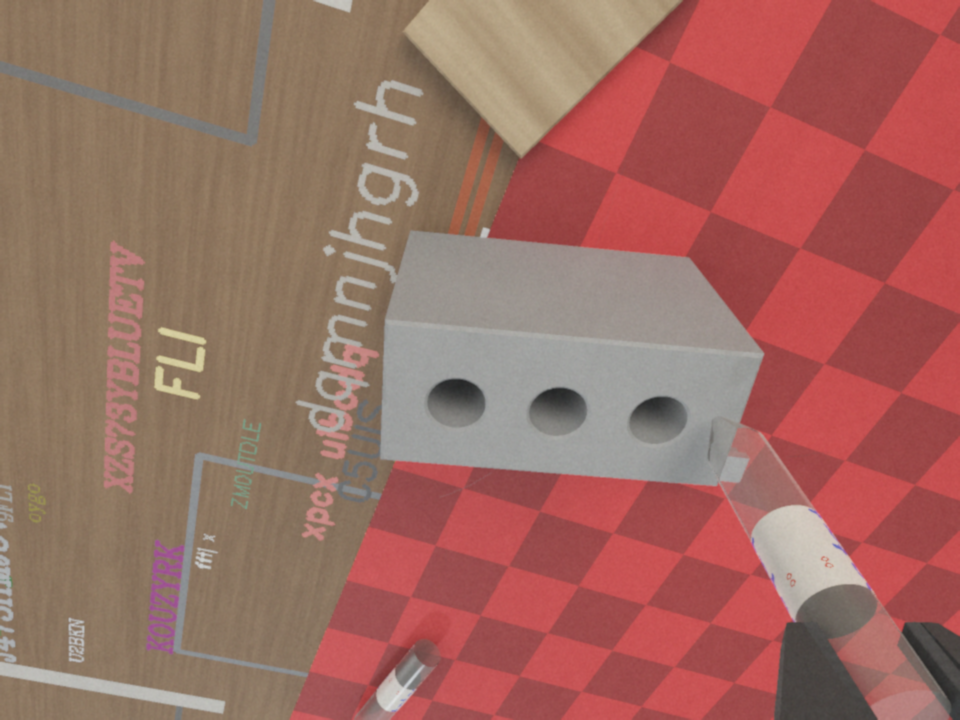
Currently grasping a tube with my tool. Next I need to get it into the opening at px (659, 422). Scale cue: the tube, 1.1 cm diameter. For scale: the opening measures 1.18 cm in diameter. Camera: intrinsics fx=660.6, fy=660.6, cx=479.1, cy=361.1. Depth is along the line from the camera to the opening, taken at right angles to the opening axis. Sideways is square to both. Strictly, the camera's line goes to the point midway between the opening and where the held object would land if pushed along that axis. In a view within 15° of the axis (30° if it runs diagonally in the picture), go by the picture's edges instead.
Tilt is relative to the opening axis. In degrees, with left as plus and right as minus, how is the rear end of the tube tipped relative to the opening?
-1.9°
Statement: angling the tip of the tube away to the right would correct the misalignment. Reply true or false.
true
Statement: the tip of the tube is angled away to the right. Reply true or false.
false
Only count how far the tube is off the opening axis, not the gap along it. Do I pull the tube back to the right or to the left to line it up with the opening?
left
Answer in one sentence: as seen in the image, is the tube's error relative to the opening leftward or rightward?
Its error is rightward.
